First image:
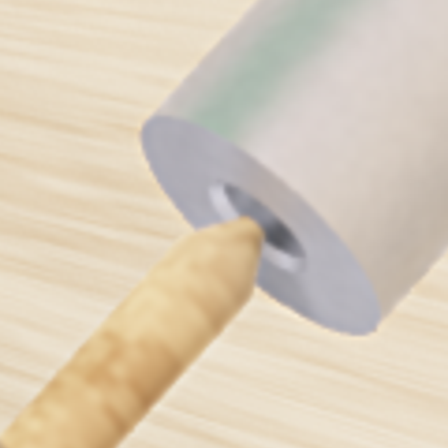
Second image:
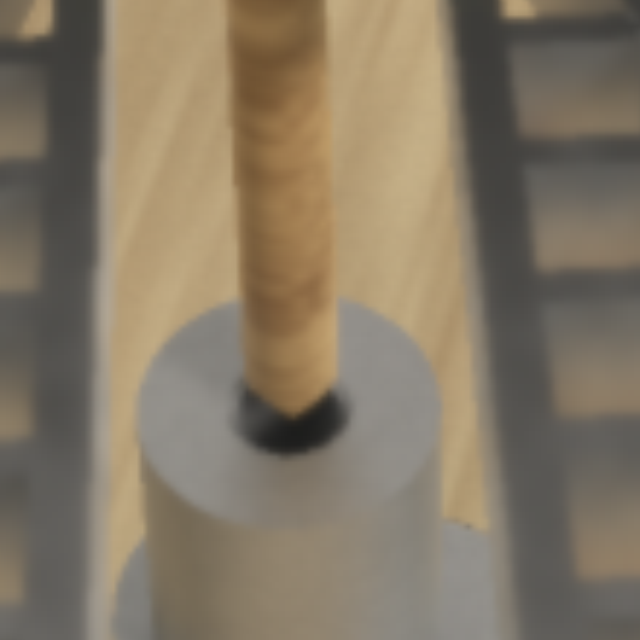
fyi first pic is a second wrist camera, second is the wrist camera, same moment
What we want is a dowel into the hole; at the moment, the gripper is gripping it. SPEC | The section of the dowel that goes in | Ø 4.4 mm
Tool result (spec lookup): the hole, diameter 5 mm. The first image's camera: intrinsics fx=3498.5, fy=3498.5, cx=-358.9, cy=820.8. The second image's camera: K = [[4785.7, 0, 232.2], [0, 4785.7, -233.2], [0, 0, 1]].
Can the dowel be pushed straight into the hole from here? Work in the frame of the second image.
Yes. It's lined up and straight, so guide it straight in.
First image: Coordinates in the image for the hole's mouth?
[258, 227]
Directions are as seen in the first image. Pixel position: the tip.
[253, 227]
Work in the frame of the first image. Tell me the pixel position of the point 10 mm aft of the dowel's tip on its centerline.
[109, 385]
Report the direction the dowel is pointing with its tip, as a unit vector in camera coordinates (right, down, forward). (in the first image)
[0.67, -0.74, 0.08]
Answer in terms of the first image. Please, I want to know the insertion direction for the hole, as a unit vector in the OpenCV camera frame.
[0.67, -0.74, 0.07]
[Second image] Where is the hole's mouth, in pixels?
[288, 407]
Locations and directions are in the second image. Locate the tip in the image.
[292, 403]
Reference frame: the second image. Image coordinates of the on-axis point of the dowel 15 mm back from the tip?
[283, 189]
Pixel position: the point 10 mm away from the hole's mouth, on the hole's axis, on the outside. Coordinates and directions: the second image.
[282, 267]
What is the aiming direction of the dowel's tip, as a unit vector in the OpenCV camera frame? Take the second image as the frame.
[0.03, 0.73, 0.69]
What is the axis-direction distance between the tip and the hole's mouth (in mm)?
0.2
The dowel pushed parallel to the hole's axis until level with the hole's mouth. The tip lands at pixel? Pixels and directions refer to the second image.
[292, 405]
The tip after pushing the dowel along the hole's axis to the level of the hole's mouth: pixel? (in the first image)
[255, 224]
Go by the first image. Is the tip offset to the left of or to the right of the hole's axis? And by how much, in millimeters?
0.2 mm left
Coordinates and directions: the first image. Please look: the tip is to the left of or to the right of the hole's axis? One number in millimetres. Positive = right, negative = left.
-0.2
